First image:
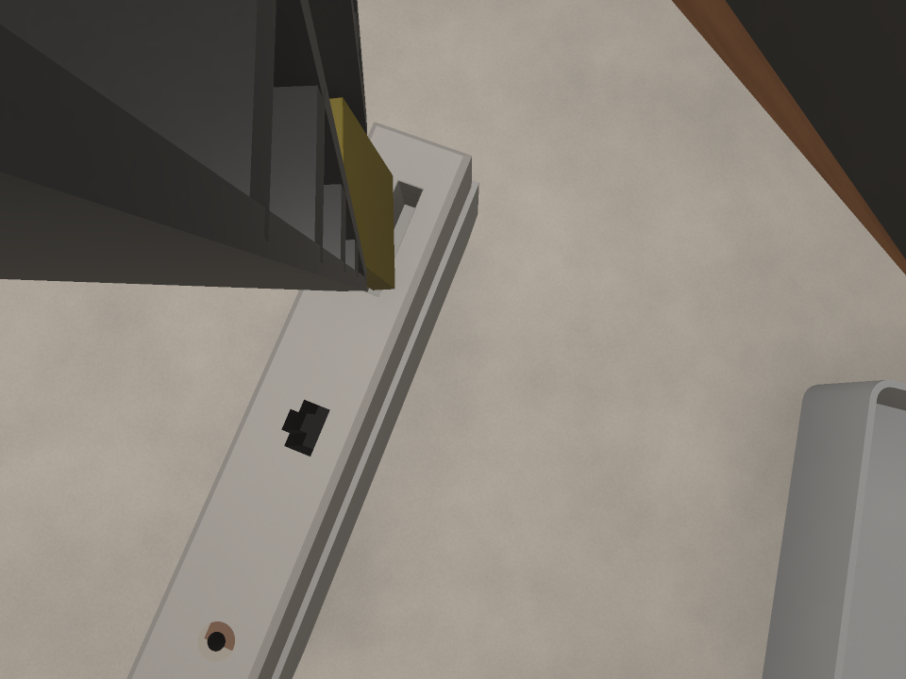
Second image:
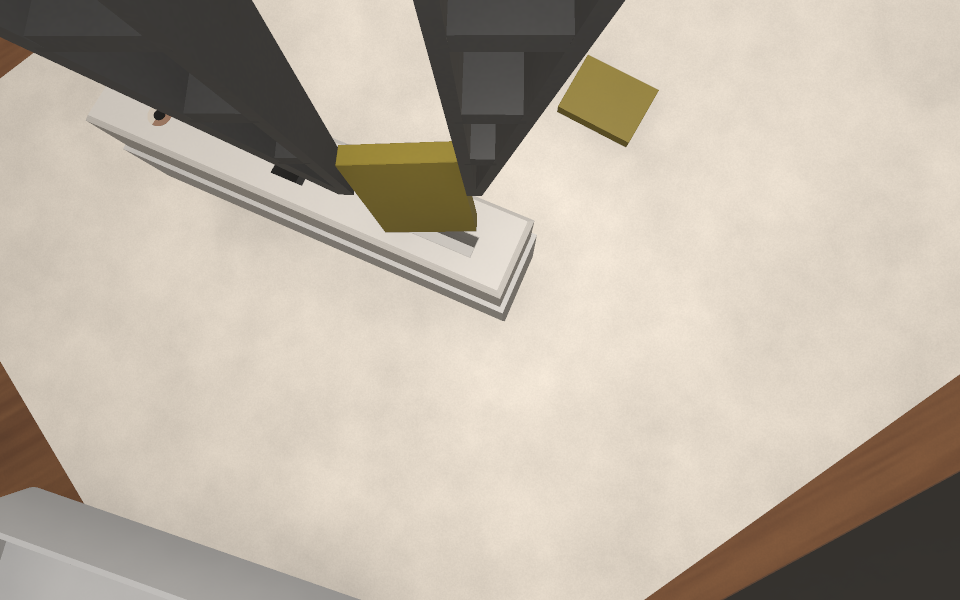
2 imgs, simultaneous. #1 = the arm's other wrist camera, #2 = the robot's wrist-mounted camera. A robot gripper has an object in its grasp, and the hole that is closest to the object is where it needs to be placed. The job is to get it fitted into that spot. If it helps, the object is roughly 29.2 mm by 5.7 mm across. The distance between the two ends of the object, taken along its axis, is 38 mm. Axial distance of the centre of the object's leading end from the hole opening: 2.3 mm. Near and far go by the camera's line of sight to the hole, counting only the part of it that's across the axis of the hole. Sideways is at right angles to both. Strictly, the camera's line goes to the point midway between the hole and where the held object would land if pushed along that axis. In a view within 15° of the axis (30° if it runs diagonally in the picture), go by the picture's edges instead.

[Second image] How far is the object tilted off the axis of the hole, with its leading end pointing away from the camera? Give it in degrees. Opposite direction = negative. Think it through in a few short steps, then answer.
Leading end at x=431, y=224
30 mm back along its center line: x=405, y=172
If it were straight, that would be at x=412, y=184
The difference has a component of 15.1 px further from the camera
At about 3.72 px/mm, that's 15.1 / 3.72 = 4.1 mm
Its tail end leans asin(4.1 / 30) = 8° that way, so its leading end points nearer to the camera
So: -8

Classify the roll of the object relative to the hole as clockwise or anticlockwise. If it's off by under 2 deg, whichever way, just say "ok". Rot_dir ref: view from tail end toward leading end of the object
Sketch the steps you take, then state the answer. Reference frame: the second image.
Across its leading end, its midline runs from x=386, y=224 to x=476, y=223
Matched to the hole, that would run from x=391, y=208 to x=472, y=239
So it's rolled about 23° anticlockwise
So: Anticlockwise

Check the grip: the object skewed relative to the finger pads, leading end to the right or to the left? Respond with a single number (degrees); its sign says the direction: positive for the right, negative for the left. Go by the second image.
4

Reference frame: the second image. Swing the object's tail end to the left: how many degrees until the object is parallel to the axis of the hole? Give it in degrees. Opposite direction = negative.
-1

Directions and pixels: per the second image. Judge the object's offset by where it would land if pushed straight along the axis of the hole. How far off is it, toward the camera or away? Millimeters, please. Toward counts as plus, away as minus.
-0.7 mm

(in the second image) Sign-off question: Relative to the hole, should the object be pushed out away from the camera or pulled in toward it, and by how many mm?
In toward the camera, 0.7 mm

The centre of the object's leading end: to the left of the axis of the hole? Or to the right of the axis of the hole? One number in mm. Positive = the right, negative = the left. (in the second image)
0.8

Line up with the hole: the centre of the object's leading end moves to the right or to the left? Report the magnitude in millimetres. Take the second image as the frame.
0.8 mm left
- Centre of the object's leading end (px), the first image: x=383, y=232
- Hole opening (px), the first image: x=388, y=237
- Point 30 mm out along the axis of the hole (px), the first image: x=367, y=185
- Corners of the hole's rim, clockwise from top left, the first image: x=398, y=180, x=422, y=189, x=377, y=296, x=352, y=286
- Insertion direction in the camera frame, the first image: [0.03, 0.17, 0.99]
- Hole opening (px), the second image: x=431, y=229
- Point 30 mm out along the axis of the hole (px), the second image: x=413, y=192
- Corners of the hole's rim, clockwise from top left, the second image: x=393, y=202, x=478, y=237, x=469, y=257, x=384, y=220
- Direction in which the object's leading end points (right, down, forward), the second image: [0.09, 0.28, 0.95]
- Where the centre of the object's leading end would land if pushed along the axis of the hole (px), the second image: x=432, y=226
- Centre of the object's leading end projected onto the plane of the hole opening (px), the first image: x=384, y=235

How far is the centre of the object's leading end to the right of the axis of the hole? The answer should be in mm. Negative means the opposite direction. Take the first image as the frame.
-0.8

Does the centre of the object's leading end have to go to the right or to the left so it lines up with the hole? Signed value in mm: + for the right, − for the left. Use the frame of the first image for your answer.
0.8
